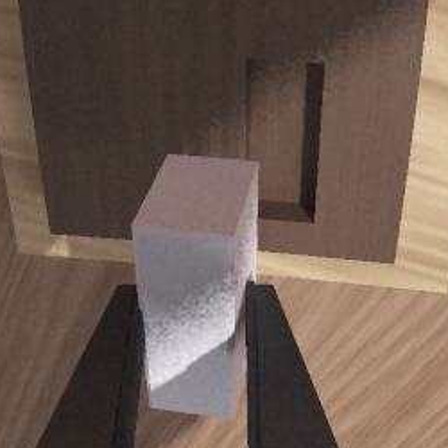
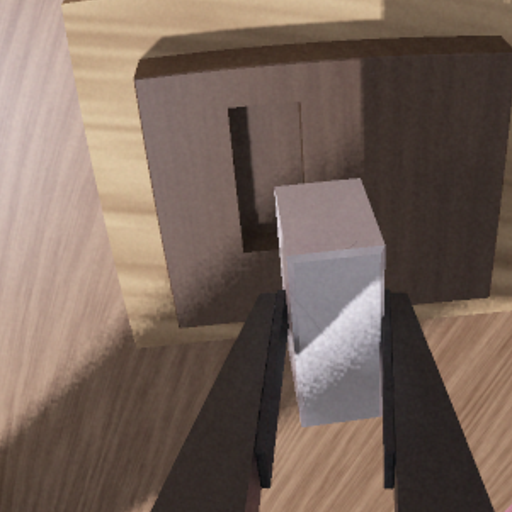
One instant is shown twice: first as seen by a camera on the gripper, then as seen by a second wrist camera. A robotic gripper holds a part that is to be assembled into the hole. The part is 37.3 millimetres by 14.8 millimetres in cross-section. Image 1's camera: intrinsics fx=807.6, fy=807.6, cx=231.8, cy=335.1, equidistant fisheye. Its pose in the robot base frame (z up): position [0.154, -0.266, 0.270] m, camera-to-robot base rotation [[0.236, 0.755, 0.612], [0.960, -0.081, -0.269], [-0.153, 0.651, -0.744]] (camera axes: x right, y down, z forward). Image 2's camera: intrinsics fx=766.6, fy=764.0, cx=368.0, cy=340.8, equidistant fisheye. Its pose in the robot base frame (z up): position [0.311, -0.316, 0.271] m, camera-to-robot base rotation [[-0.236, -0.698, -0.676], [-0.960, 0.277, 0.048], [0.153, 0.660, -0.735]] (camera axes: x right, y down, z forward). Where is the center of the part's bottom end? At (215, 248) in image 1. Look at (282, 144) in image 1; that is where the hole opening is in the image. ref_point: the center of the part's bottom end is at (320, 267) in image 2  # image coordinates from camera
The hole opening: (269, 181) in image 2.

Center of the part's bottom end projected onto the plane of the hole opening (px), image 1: (245, 149)
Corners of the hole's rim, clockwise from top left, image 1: (246, 58), (324, 63), (314, 223), (244, 217)
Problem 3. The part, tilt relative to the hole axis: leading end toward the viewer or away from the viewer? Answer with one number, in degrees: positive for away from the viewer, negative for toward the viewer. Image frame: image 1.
-1.0
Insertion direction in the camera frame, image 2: [-0.15, -0.66, 0.74]
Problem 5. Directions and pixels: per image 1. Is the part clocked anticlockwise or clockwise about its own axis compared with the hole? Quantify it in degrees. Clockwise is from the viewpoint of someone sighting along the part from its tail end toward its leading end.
0.0 degrees
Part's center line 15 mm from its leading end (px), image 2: (333, 318)
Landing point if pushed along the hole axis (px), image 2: (303, 171)
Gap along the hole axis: 37.3 mm
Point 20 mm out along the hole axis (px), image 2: (274, 229)
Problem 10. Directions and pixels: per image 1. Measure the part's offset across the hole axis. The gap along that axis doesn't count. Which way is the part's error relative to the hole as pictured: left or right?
Left
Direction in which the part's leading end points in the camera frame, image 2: [-0.18, -0.65, 0.74]
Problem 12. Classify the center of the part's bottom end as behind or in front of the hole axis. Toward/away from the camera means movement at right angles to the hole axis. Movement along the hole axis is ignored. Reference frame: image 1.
Behind
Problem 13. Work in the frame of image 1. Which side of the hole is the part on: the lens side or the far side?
the far side
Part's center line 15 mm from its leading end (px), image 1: (196, 302)
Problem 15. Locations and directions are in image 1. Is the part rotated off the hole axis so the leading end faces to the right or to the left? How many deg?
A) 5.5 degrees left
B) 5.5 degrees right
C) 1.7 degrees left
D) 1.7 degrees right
D
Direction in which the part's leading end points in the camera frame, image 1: [0.18, -0.66, 0.73]
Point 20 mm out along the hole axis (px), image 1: (271, 192)
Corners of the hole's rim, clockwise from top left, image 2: (227, 108), (300, 101), (308, 246), (243, 253)
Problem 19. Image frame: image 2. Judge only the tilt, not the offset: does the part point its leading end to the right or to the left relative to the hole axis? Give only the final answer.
Left
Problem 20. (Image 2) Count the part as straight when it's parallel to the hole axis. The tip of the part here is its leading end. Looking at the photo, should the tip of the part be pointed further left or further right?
It should be pointed further right.
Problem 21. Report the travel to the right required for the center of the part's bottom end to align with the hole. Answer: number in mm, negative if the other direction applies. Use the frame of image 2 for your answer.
-7.8
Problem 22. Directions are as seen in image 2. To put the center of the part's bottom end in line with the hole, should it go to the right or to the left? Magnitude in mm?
7.8 mm left
